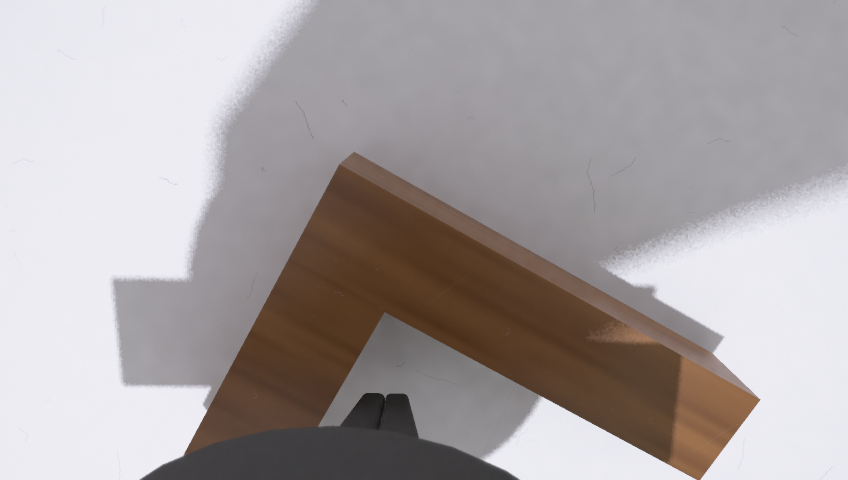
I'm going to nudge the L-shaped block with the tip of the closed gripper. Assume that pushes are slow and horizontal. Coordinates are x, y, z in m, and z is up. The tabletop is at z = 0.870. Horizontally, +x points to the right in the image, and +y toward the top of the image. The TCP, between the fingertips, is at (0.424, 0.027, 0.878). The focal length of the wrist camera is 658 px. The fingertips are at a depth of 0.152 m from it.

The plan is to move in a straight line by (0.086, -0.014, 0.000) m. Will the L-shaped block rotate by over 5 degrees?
No
